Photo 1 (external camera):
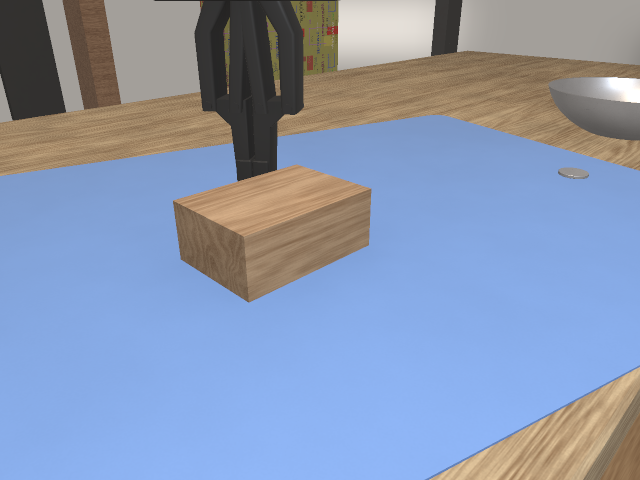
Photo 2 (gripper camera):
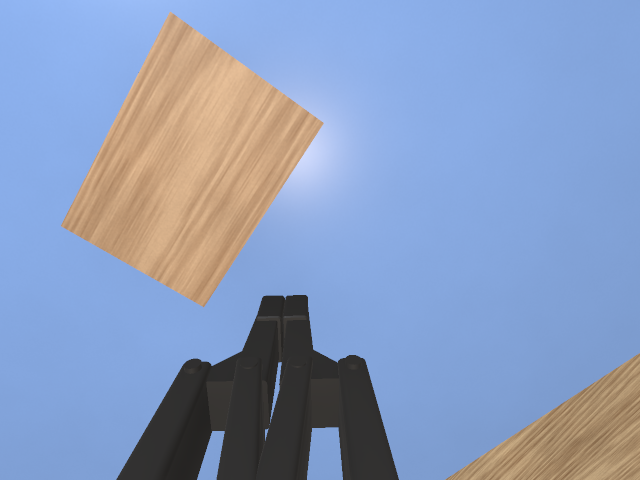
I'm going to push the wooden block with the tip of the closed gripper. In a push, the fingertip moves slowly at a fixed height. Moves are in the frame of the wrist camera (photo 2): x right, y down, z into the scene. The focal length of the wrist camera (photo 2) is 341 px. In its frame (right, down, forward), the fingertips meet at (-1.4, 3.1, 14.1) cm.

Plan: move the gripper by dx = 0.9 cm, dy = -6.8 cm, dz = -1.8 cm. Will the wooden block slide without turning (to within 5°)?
No
